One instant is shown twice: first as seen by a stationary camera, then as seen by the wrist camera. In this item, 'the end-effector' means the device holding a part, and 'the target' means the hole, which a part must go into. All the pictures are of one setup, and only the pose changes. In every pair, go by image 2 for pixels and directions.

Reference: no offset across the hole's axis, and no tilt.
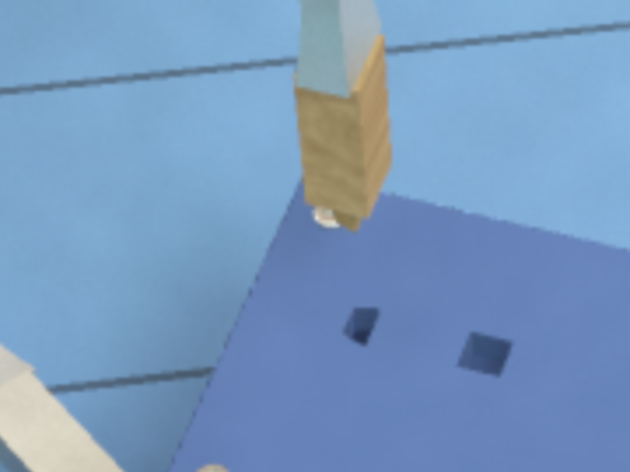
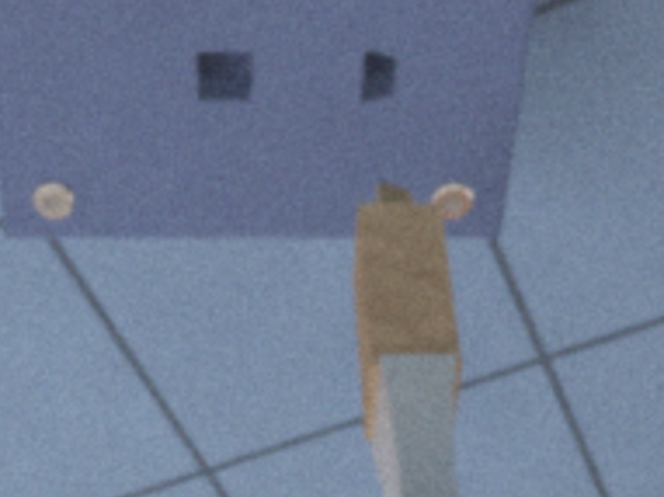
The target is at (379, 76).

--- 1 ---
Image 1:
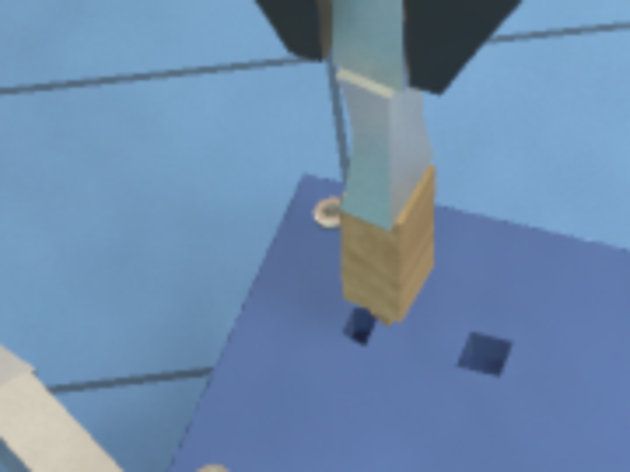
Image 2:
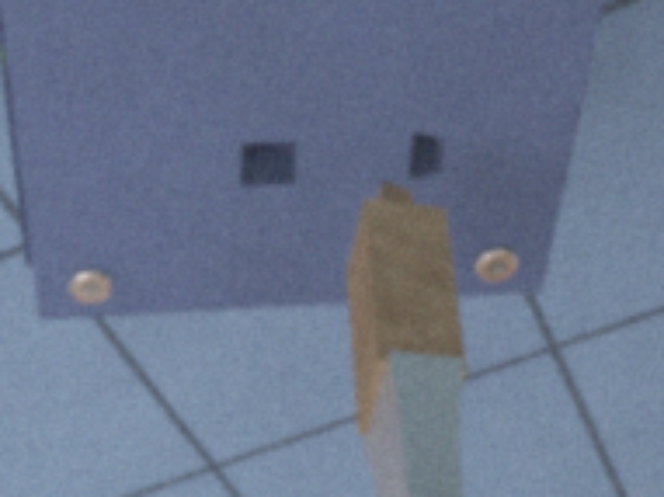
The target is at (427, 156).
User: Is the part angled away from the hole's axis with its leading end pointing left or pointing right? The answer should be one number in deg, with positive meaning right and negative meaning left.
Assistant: 3
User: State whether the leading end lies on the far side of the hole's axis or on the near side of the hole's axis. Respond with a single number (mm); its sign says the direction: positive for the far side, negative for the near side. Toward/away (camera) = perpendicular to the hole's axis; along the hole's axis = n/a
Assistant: -4.5
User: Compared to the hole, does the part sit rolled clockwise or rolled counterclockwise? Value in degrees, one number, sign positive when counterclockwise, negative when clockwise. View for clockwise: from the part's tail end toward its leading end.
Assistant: -8
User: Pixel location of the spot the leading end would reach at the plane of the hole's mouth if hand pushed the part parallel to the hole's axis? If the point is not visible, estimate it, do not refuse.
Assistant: (377, 128)

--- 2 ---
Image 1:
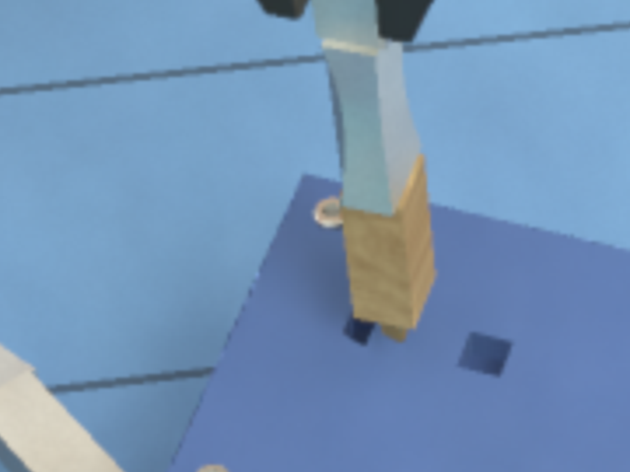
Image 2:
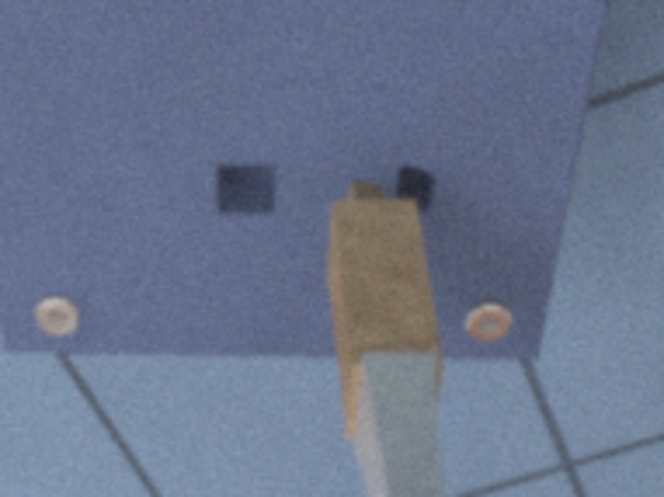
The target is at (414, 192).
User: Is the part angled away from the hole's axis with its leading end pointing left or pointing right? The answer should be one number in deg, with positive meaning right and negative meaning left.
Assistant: -2
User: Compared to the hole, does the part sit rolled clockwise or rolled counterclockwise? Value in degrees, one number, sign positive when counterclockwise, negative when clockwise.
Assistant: 1
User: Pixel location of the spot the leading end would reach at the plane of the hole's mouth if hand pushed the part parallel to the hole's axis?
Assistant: (365, 196)

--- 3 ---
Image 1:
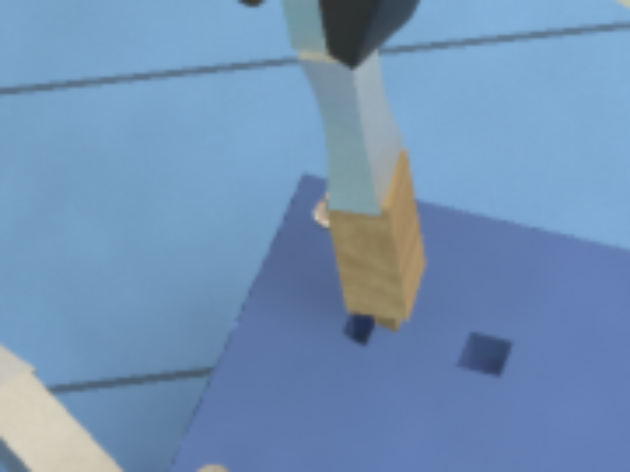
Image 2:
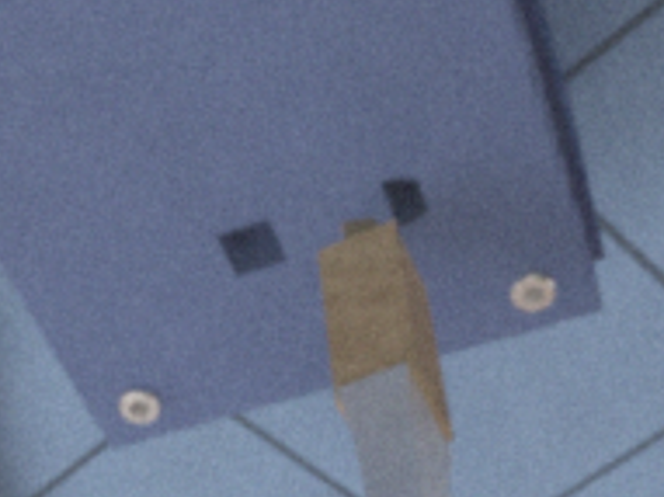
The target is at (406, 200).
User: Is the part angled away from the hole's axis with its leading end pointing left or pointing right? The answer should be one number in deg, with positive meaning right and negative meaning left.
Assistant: -2
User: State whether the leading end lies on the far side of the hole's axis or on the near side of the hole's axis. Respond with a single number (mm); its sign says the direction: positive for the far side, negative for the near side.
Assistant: 0.7
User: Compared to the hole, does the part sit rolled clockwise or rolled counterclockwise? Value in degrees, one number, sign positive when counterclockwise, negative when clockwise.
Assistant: 4
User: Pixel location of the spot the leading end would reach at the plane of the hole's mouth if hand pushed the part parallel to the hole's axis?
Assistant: (365, 211)

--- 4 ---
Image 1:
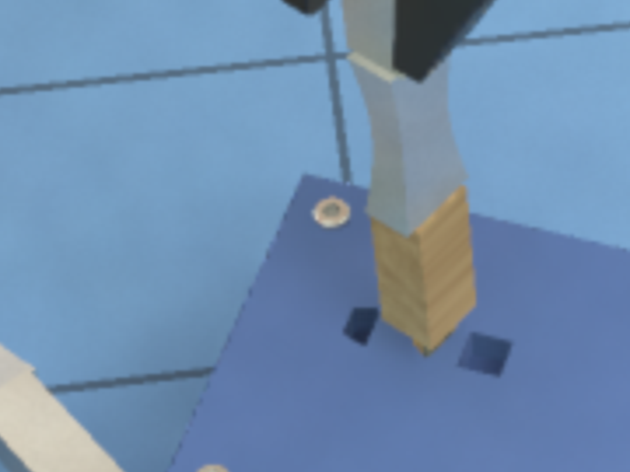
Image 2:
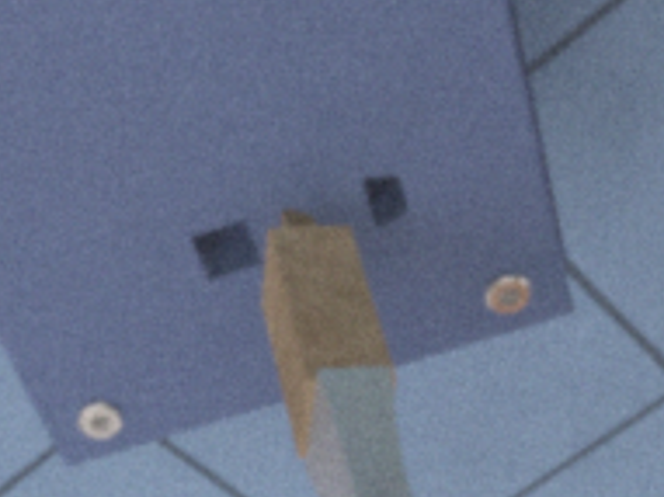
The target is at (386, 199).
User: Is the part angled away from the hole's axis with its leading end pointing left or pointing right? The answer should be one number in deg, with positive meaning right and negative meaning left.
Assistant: -2
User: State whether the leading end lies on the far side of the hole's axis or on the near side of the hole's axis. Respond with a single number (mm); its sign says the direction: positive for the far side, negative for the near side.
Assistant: 0.7
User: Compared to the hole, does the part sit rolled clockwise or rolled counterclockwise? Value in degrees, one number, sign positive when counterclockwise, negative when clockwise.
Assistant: -21
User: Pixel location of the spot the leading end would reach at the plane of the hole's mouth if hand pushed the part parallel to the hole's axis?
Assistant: (295, 231)

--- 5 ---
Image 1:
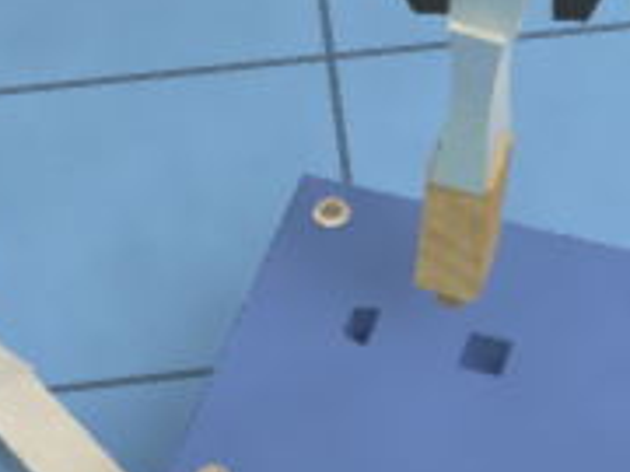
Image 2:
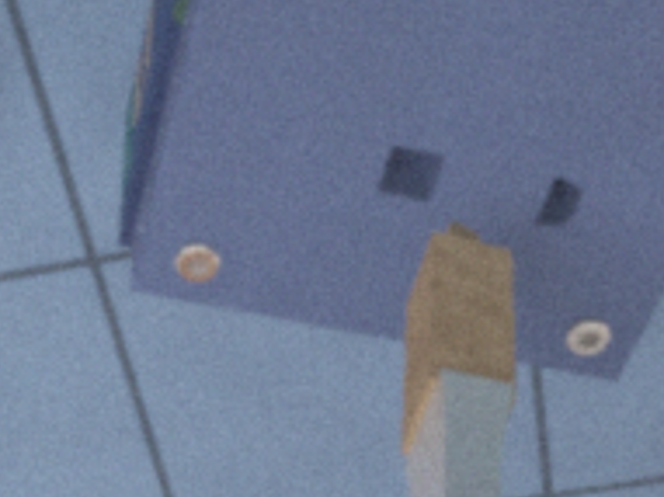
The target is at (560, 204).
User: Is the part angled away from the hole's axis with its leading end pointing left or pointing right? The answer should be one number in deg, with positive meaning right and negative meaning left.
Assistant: 5
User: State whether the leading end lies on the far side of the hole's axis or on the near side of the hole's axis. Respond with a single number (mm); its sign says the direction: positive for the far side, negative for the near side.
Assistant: -5.4
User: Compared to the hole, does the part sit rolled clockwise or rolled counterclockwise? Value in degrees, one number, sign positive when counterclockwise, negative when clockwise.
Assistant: 1
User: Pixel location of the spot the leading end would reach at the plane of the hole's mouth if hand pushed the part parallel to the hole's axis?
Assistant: (447, 181)
